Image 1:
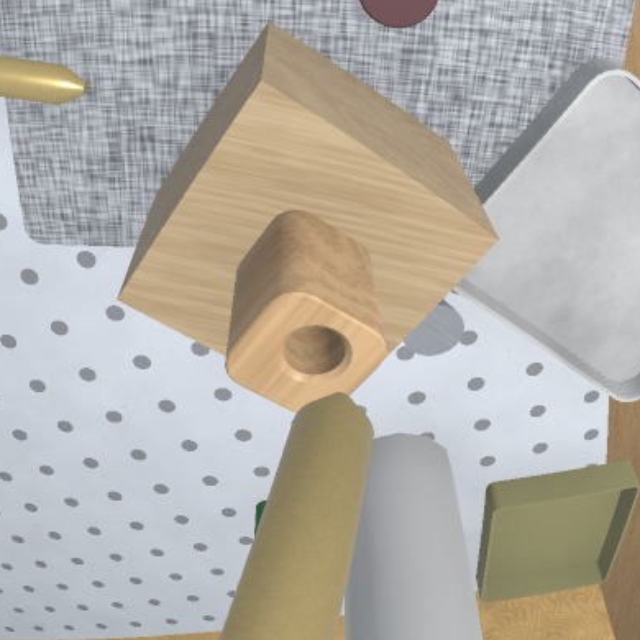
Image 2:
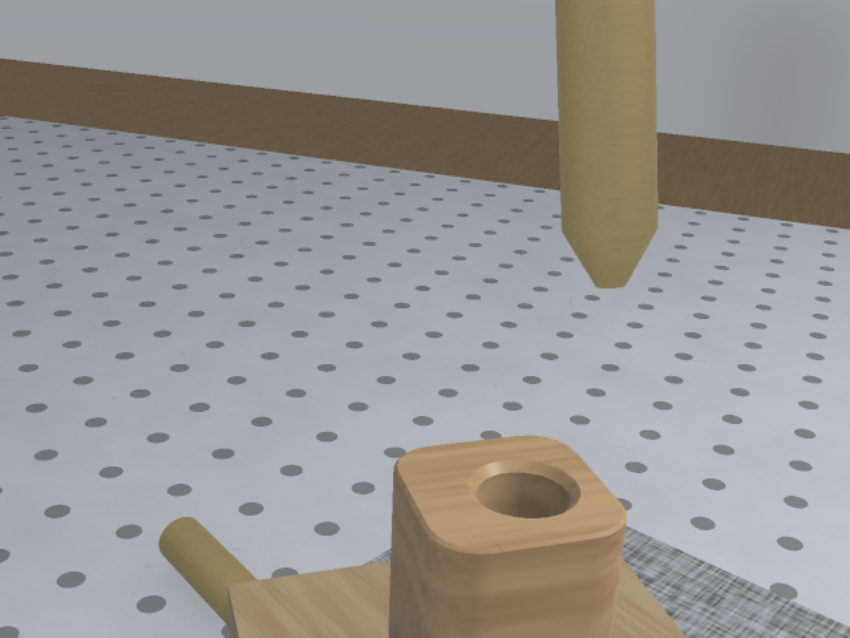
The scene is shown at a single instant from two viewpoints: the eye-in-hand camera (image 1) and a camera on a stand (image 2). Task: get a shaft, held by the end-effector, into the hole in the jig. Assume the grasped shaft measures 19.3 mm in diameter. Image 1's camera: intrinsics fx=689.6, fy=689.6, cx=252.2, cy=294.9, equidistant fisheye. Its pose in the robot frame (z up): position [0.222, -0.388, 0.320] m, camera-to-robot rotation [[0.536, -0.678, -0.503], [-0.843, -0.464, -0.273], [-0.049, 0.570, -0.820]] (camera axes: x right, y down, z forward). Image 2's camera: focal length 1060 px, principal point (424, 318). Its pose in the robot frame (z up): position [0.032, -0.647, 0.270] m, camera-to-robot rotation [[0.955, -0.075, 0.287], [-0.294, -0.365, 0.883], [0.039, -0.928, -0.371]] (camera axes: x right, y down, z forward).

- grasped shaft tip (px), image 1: (340, 402)
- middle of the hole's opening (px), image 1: (314, 355)
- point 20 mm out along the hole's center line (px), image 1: (316, 399)
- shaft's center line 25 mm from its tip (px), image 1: (323, 470)
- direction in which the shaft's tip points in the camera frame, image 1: [0.25, -0.47, 0.85]
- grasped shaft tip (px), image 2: (610, 286)
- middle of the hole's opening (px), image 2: (523, 487)
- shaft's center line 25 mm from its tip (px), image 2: (608, 162)
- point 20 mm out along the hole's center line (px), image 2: (531, 401)
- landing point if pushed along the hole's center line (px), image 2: (591, 462)
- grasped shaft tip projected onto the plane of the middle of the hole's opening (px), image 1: (332, 305)
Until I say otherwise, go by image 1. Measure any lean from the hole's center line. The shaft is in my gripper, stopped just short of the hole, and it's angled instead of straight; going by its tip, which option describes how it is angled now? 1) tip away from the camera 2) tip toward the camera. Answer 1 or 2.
1
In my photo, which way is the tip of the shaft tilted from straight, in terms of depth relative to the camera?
Away from the camera
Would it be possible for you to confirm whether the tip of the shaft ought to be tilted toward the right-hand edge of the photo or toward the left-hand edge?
It ought to be tilted toward the left-hand edge.
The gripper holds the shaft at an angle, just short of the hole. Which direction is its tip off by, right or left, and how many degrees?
Right, 11 degrees
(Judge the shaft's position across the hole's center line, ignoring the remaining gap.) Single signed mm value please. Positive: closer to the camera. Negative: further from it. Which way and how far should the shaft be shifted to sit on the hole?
-19
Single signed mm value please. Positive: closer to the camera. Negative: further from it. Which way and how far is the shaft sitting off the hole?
19
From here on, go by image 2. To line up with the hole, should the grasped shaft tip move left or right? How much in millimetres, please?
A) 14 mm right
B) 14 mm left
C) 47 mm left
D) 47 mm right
B
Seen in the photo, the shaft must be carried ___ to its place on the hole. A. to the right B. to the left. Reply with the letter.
B
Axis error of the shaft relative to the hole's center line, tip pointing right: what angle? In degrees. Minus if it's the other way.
7
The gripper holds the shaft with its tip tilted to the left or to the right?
The tip is tilted to the right.
